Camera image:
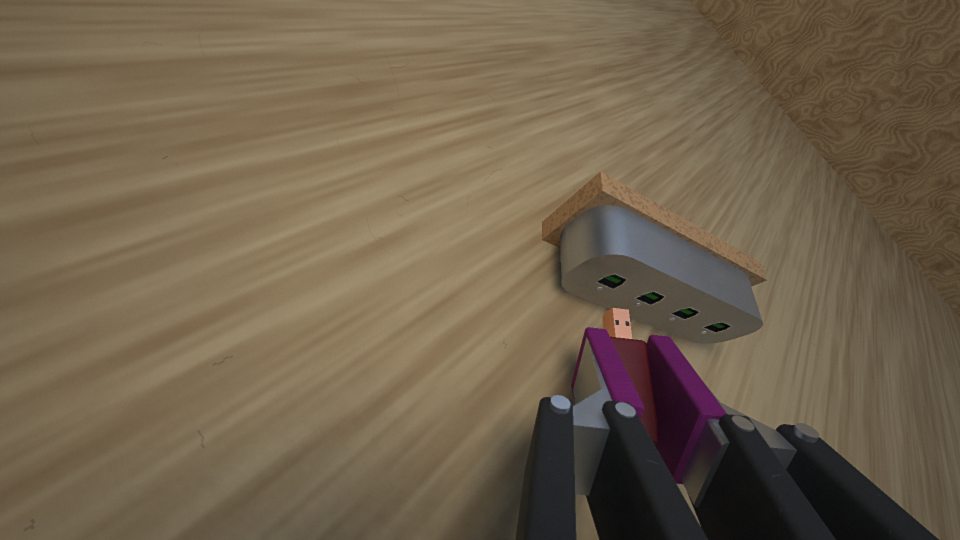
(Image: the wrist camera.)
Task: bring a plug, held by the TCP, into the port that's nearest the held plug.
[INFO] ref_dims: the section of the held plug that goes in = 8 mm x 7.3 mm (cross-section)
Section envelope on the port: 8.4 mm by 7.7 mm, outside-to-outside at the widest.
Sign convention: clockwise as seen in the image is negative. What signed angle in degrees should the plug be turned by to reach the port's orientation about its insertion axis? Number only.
-25
